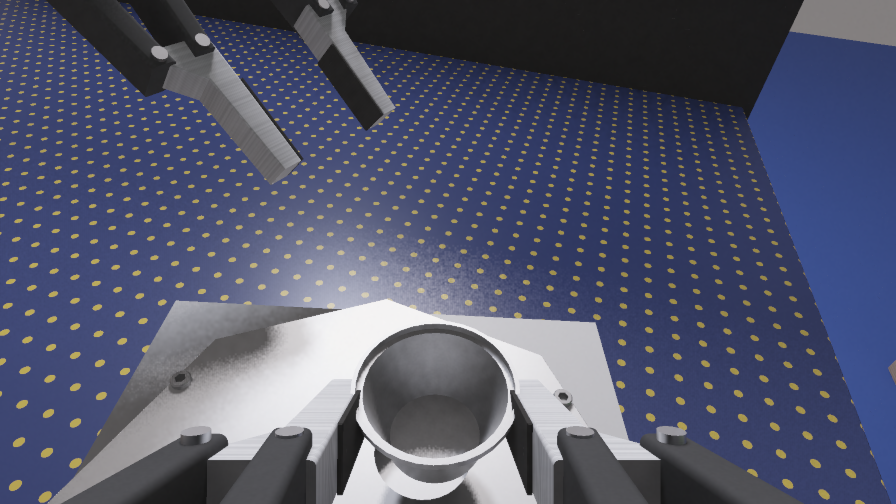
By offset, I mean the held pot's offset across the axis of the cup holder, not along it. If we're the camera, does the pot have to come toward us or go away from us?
away from us
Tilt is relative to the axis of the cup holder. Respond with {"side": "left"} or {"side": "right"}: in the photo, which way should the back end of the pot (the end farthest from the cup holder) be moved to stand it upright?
{"side": "right"}
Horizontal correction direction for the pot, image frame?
left
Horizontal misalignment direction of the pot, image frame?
right
